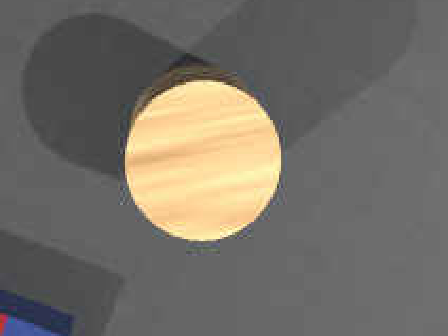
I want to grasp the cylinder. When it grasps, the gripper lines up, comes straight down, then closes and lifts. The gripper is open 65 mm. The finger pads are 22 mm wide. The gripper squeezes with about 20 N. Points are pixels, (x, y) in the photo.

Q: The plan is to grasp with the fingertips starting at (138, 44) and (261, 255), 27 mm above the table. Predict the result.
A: It's held firmly, and lifts cleanly.
